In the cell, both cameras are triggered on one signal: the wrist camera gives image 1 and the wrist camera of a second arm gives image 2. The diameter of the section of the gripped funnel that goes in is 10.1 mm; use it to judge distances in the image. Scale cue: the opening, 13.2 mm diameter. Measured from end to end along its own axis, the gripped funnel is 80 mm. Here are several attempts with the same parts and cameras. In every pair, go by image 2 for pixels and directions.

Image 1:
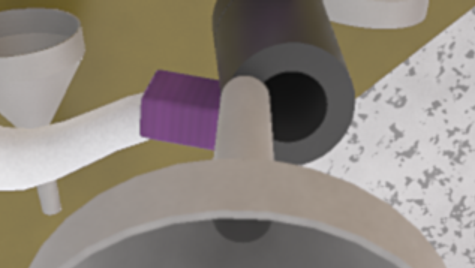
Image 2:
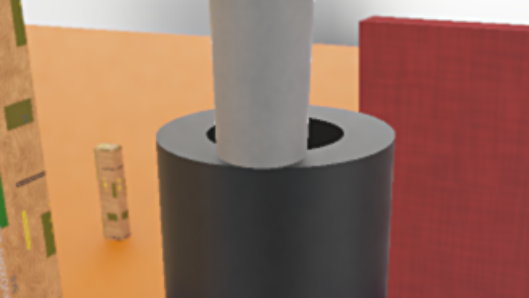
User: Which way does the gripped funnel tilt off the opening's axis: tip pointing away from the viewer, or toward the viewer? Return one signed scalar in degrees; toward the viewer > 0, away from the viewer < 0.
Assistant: -5
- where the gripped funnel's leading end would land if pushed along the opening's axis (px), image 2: [261, 156]
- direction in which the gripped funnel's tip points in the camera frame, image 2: [0.00, 0.83, 0.56]

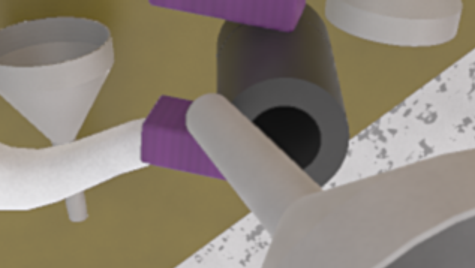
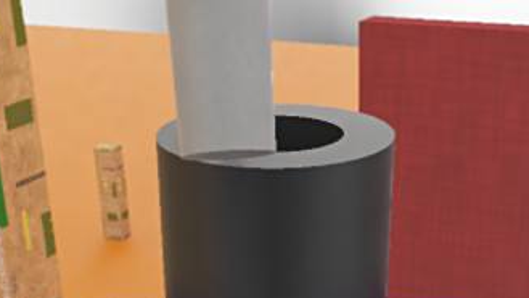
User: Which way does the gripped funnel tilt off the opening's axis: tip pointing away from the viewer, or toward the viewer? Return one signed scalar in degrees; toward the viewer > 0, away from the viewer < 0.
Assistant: 22
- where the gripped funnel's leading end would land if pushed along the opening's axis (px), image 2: [228, 174]
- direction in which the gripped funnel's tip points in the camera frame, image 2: [0.06, 0.99, 0.14]

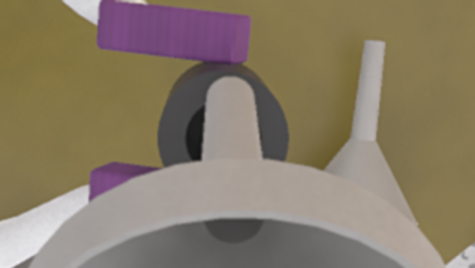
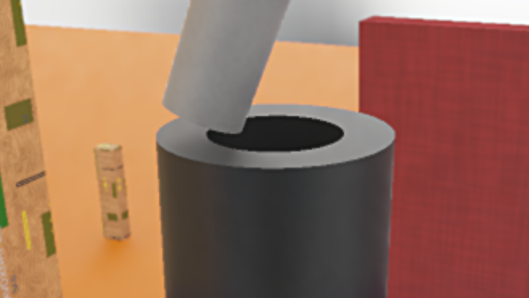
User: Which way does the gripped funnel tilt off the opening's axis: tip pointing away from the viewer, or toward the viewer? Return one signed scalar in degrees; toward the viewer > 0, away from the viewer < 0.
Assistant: 1
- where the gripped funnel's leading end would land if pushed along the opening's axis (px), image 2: [202, 132]
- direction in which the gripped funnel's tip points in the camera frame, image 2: [-0.34, 0.83, 0.44]

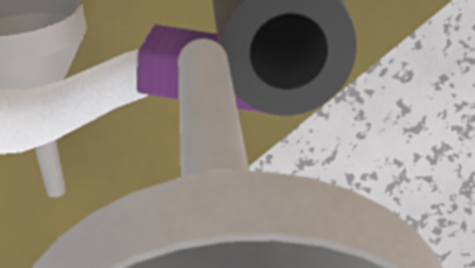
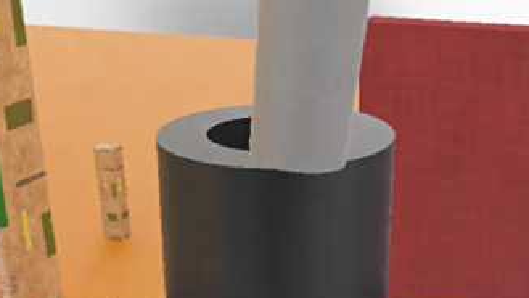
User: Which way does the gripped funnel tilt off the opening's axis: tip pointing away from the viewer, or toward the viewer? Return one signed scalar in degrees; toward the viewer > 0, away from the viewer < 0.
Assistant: 1
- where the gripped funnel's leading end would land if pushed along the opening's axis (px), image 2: [297, 178]
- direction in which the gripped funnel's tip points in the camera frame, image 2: [-0.09, 0.87, 0.48]

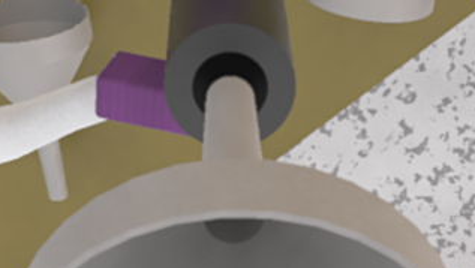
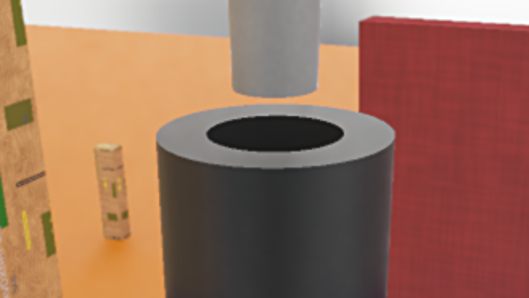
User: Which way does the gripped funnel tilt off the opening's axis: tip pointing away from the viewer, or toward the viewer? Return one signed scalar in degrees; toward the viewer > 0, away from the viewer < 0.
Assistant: 0
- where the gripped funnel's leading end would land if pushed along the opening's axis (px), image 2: [275, 132]
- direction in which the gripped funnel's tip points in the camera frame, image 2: [0.01, 0.87, 0.49]
